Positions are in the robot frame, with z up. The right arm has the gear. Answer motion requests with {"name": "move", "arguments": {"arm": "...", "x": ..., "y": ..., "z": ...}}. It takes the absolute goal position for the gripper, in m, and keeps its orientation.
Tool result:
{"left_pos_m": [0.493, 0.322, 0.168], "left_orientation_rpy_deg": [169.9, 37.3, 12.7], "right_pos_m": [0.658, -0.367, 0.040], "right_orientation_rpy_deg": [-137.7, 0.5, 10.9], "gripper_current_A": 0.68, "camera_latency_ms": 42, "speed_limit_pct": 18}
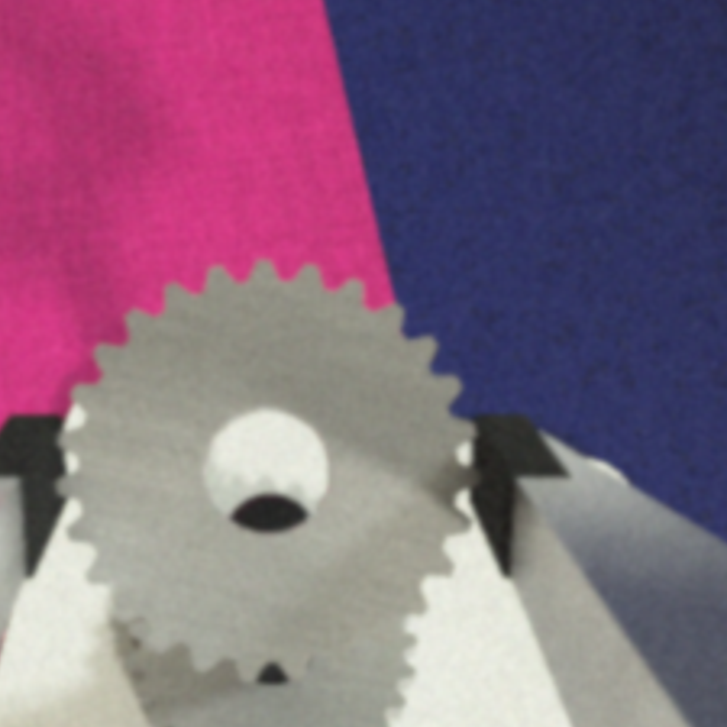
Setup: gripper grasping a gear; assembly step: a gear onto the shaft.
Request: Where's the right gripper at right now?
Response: [0.658, -0.367, 0.040]
